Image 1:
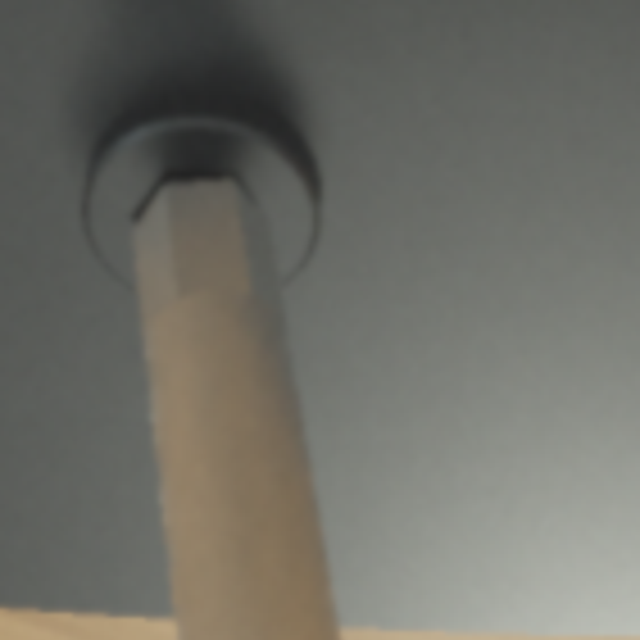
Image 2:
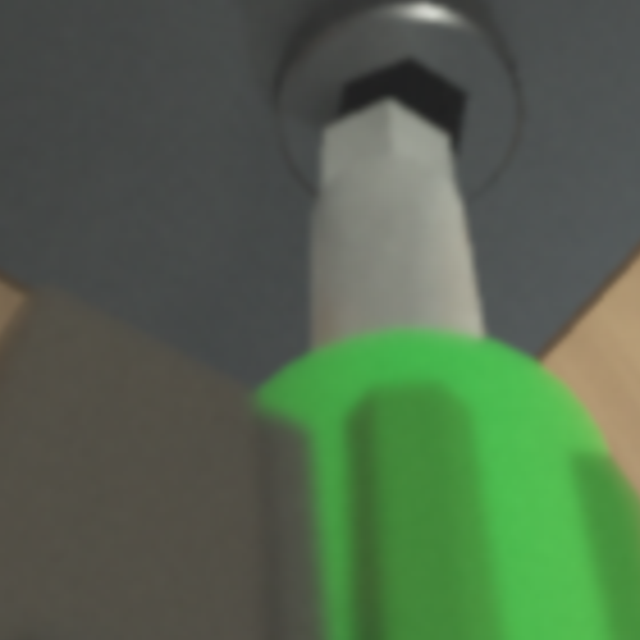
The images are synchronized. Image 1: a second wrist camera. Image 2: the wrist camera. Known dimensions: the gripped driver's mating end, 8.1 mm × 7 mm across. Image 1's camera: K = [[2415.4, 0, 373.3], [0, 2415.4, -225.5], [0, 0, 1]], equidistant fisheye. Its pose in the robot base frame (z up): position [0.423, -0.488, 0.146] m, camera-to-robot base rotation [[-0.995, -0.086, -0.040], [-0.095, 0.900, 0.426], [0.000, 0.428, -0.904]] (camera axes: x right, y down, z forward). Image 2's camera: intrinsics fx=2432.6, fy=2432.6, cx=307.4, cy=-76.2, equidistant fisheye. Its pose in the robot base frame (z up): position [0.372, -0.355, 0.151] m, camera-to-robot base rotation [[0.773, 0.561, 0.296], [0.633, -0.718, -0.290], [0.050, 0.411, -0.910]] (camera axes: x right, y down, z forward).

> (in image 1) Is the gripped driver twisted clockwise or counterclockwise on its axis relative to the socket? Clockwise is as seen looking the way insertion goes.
Counterclockwise
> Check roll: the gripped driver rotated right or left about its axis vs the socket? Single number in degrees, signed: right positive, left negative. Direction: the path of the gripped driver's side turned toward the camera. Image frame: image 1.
-3
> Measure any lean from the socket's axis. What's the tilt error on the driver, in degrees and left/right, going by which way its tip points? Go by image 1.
9° left
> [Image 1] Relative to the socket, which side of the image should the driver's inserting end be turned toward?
Right
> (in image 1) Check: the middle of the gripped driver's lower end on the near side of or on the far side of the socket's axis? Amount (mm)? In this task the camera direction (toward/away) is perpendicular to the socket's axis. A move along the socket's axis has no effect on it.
1.9 mm to the near side
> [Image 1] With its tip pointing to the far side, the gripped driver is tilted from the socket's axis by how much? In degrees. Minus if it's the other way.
-6
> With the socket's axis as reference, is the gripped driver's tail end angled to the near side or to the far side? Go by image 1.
Far side
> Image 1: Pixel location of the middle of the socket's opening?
[200, 220]
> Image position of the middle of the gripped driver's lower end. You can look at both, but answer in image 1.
[200, 220]
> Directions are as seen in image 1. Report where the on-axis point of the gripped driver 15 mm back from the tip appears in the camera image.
[225, 404]
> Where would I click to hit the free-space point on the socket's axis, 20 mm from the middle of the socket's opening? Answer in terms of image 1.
[178, 436]
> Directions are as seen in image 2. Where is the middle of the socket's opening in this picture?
[400, 120]
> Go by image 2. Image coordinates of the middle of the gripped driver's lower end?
[382, 164]
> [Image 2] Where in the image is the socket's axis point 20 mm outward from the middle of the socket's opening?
[433, 308]
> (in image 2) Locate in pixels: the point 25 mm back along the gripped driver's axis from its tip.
[397, 334]
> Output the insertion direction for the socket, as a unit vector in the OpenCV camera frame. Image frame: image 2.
[-0.05, -0.41, 0.91]
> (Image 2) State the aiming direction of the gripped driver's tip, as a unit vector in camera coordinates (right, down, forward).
[0.00, -0.23, 0.97]
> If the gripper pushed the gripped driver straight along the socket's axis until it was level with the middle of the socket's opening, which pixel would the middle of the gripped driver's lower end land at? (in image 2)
[379, 142]
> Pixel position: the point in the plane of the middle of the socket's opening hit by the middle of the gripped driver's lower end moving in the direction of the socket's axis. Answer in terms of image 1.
[203, 195]
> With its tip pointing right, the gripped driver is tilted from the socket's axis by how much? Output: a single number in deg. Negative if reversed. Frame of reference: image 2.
1
